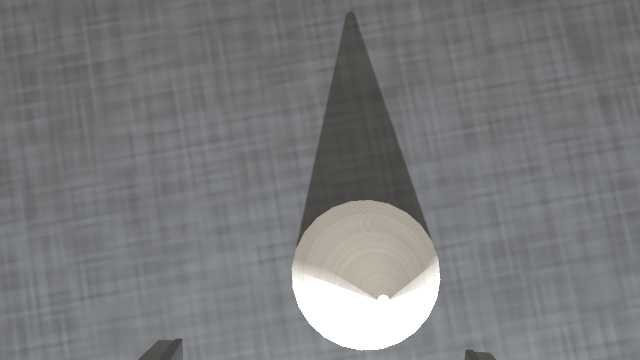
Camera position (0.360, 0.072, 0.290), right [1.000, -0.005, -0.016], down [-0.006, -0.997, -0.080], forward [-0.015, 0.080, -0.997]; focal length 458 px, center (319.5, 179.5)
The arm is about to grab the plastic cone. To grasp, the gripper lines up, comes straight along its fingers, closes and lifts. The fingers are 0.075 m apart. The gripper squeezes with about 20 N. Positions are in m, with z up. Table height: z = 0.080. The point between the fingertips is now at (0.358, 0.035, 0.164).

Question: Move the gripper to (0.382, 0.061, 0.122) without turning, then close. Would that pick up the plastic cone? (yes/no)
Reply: no
